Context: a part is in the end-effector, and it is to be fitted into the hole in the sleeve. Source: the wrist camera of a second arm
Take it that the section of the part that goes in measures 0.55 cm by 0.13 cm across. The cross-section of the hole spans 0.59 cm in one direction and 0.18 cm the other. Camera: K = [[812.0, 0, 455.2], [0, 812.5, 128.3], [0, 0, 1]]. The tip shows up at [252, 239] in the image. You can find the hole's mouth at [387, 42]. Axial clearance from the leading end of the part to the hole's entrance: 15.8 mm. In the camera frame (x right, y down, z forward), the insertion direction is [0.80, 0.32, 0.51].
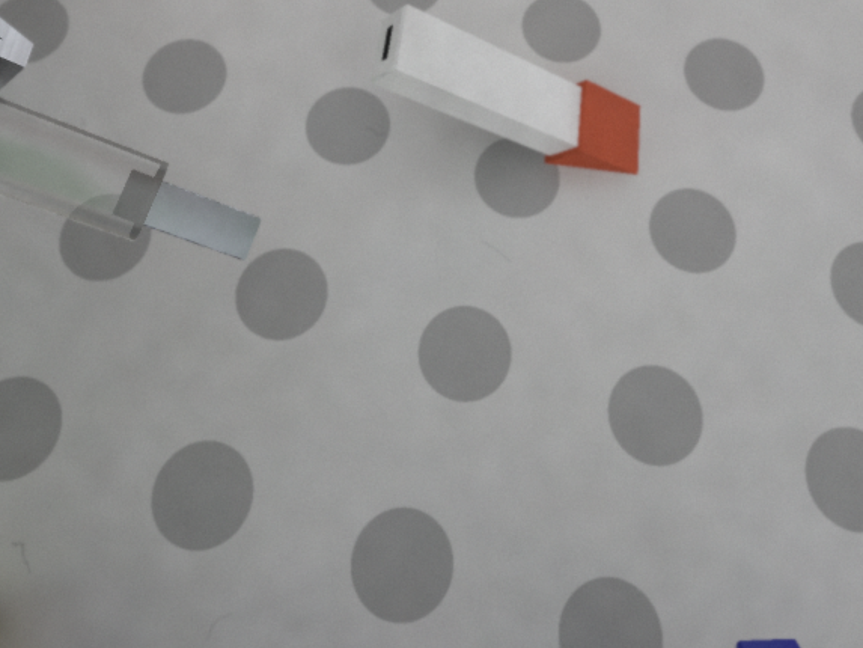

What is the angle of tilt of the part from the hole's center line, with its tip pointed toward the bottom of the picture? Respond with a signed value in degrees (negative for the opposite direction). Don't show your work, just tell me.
+4
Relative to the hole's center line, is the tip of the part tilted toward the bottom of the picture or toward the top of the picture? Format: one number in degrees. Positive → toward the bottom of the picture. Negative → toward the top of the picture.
+4
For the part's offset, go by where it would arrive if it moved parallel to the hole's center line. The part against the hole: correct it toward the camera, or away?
away
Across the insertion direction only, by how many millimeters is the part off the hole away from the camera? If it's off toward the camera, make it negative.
-18 mm
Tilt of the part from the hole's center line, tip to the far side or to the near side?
Near side
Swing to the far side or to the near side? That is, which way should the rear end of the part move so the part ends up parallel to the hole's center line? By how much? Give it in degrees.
Near side, 7 degrees
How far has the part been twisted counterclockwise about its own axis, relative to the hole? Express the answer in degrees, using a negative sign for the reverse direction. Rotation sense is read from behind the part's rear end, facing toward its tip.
-13
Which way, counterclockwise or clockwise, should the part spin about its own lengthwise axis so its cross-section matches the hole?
Counterclockwise
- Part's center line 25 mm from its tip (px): [39, 161]
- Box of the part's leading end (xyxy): [242, 217, 262, 261]
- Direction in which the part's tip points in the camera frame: [0.83, 0.39, 0.40]
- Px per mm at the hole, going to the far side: 2.8
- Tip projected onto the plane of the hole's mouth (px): [364, 269]
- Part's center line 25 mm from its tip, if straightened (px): [33, 180]
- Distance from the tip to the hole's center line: 36 mm
